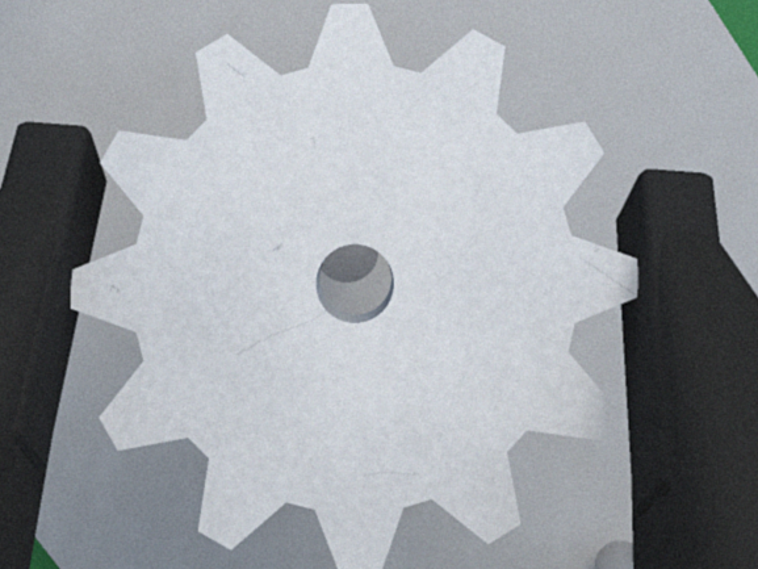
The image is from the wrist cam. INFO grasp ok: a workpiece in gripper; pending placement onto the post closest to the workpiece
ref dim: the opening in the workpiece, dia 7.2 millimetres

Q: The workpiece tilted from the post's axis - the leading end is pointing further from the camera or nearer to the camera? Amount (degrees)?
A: further, 15°
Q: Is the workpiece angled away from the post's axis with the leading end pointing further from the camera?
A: yes
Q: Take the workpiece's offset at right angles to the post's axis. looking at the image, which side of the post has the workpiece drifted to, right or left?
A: right
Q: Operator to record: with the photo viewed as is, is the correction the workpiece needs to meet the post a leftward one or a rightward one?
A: Leftward
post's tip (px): (346, 251)
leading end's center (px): (355, 278)
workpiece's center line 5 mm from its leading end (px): (355, 280)
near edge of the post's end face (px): (350, 220)
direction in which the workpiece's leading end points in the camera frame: [-0.01, 0.10, 0.99]
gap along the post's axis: 8.9 mm
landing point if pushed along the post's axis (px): (357, 253)
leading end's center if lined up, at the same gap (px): (343, 276)
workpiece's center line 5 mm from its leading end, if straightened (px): (353, 294)
